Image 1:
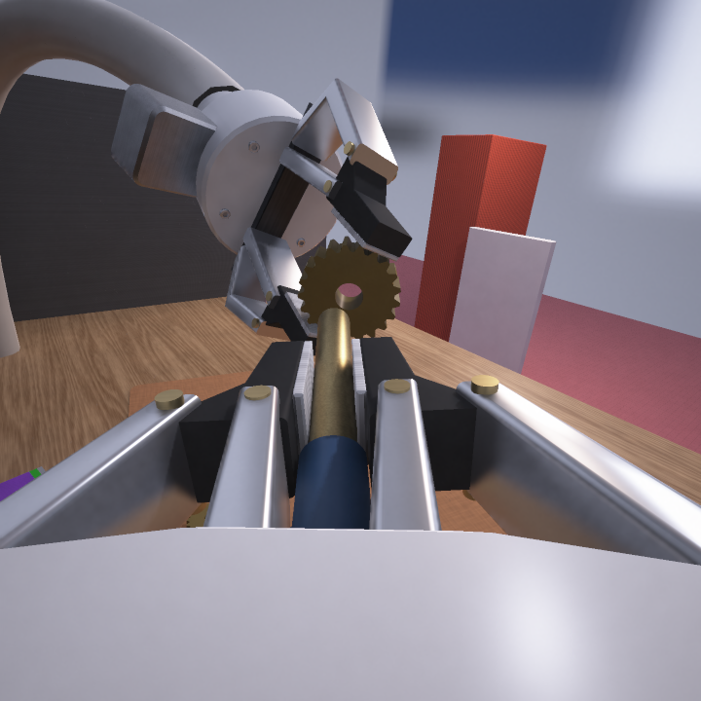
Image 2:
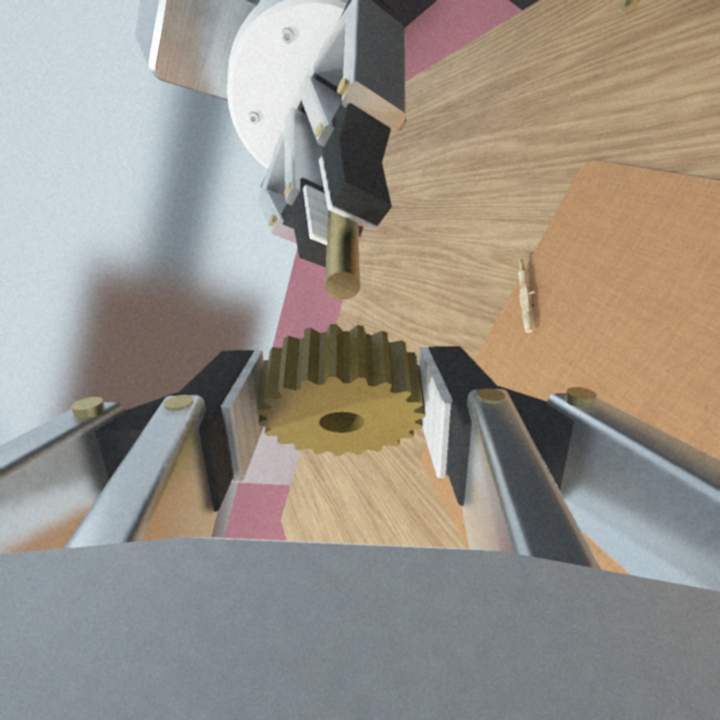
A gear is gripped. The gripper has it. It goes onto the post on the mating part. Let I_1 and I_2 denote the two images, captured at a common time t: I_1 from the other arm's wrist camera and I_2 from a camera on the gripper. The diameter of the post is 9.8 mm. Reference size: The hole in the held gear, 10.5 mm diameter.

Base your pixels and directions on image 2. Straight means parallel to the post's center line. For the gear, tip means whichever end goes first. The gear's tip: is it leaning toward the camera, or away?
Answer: toward

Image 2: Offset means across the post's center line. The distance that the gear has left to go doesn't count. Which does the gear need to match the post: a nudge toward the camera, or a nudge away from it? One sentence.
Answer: It needs a nudge toward the camera.
